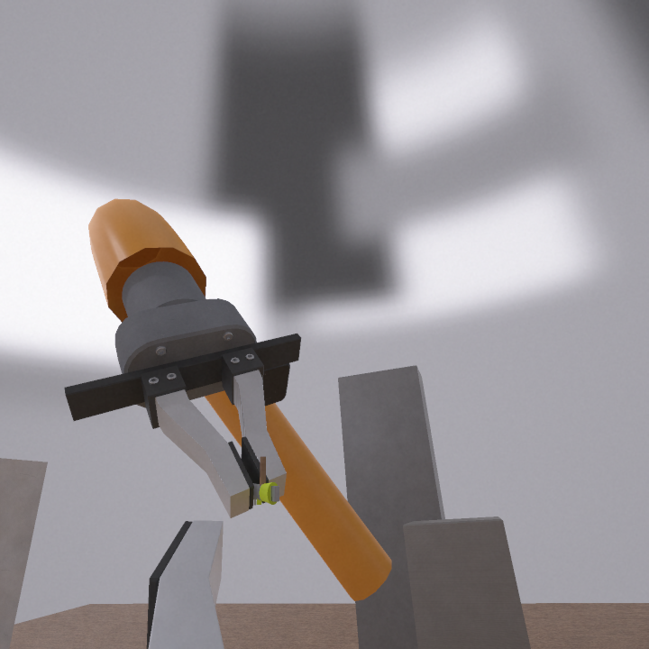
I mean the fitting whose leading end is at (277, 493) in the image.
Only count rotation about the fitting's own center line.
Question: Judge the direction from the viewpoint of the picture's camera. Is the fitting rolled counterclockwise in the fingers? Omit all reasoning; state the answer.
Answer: No

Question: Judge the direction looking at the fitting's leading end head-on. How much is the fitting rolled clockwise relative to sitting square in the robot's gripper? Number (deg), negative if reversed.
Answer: 19
